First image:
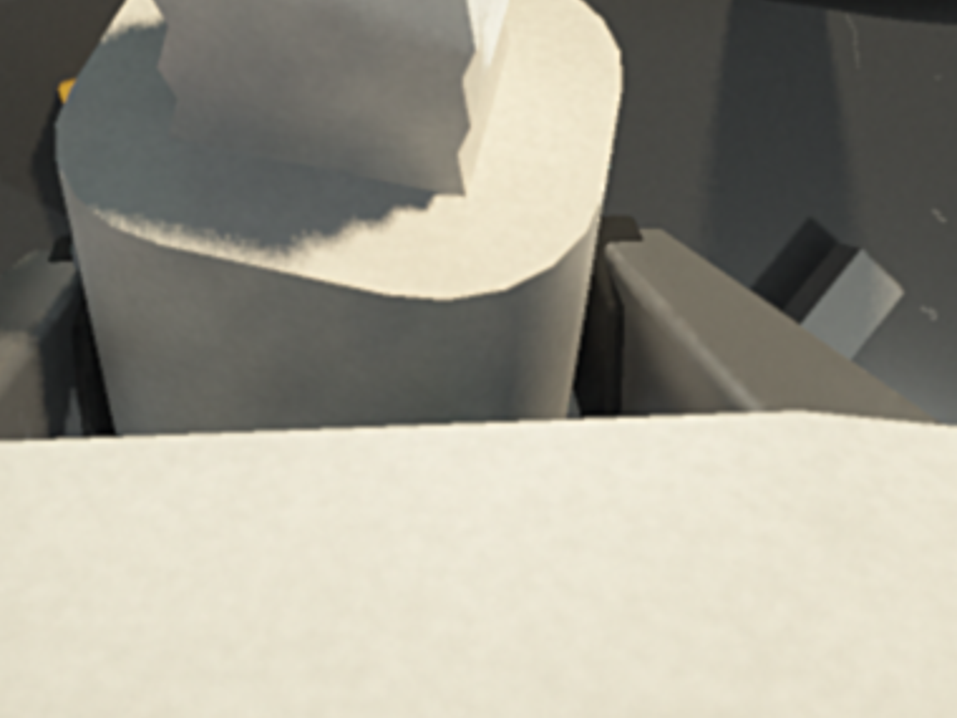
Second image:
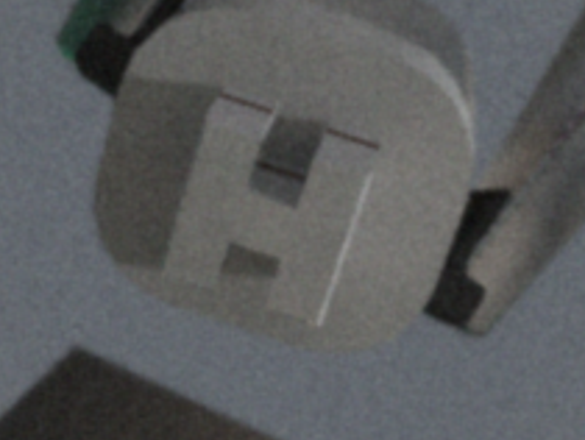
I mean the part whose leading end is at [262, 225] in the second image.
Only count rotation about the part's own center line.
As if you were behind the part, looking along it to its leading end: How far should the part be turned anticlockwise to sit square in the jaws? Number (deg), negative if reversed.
17
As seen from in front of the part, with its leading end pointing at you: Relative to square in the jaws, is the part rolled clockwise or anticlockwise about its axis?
anticlockwise
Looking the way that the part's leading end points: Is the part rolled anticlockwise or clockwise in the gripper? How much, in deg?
clockwise, 17 degrees
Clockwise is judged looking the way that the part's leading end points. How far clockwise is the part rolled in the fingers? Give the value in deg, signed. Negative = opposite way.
17
